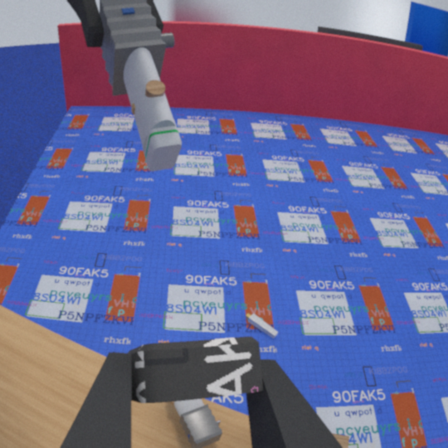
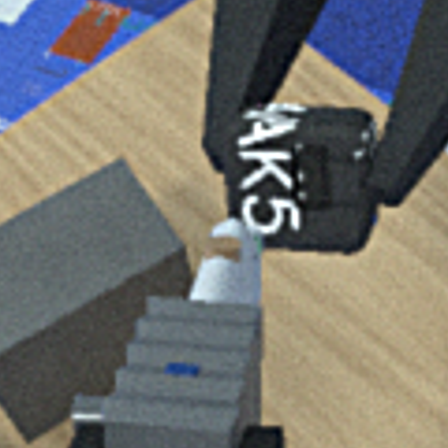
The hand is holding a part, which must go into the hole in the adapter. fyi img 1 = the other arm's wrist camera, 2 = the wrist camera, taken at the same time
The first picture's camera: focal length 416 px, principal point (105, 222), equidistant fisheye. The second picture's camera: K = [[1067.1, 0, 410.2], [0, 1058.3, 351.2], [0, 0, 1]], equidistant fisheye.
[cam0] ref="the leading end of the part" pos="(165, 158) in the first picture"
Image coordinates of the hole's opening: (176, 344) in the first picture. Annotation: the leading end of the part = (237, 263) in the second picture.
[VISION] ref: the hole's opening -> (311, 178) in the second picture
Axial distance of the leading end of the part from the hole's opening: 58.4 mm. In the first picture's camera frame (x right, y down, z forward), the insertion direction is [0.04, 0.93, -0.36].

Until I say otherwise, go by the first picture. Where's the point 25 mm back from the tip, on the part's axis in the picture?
(146, 98)
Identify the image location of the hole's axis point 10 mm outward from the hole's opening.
(174, 311)
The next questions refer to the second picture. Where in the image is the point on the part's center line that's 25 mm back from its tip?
(217, 330)
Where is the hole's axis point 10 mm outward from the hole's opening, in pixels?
(300, 194)
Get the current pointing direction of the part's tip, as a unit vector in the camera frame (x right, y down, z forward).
[0.00, -0.53, 0.85]
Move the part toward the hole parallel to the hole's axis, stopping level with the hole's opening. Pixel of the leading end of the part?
(311, 152)
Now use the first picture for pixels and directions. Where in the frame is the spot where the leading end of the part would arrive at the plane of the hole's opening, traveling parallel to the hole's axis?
(182, 342)
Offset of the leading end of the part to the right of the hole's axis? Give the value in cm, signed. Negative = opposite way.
+0.17
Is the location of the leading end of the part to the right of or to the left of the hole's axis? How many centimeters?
0.17 cm right
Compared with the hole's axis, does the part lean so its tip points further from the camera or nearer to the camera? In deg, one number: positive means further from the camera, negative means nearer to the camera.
+3
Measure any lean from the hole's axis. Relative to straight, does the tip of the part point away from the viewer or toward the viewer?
away
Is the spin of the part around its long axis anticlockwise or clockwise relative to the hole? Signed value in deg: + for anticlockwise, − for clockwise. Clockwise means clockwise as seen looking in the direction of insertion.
-6
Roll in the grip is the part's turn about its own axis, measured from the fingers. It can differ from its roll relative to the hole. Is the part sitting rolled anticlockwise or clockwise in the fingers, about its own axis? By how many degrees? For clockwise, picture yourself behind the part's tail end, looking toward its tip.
6 deg clockwise
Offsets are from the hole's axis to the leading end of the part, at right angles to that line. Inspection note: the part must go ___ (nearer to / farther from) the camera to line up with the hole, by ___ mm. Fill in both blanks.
Farther from, 6.6 mm
